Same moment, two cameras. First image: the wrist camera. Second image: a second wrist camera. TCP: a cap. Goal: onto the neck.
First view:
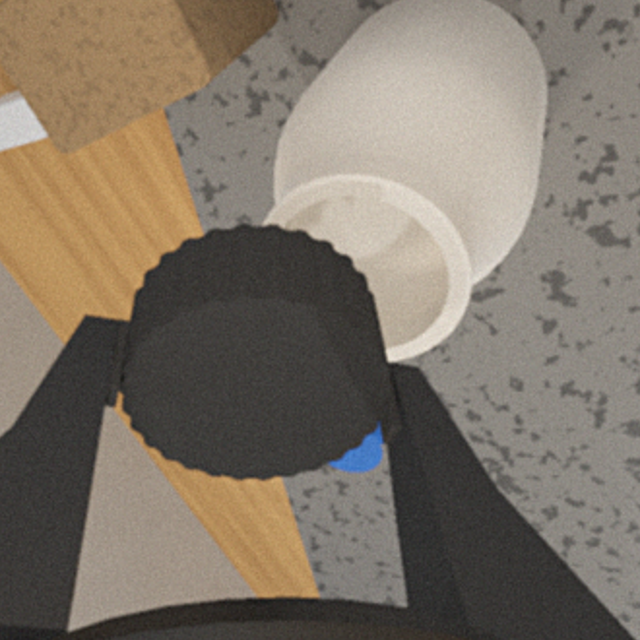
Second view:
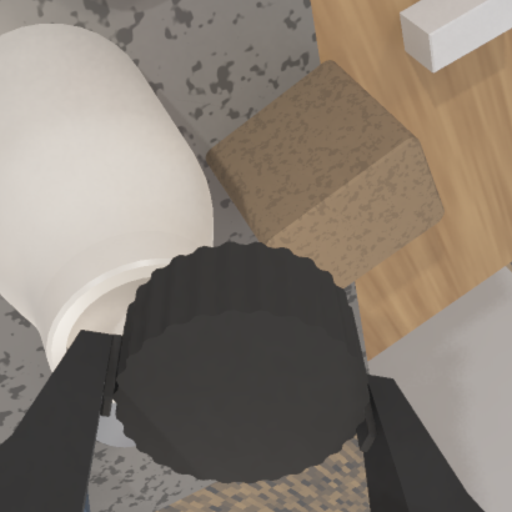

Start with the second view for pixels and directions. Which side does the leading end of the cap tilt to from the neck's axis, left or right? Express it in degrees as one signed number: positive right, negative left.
+19
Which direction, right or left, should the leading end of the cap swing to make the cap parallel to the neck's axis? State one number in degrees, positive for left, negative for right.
+19
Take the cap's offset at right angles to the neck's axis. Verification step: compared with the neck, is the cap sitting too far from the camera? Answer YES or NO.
NO
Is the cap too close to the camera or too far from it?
Too close
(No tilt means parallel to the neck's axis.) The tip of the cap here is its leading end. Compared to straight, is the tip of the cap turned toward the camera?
No
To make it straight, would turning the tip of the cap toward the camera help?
Yes
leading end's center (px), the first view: (253, 325)
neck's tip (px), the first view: (357, 278)
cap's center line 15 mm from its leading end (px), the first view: (255, 376)
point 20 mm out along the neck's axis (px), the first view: (333, 333)
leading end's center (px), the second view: (239, 337)
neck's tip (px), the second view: (146, 339)
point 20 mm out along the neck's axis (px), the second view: (172, 400)
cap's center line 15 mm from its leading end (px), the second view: (241, 385)
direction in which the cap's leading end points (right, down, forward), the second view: [-0.02, -0.69, 0.72]
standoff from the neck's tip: 14 mm
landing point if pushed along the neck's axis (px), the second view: (217, 297)
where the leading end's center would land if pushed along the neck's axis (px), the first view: (274, 289)
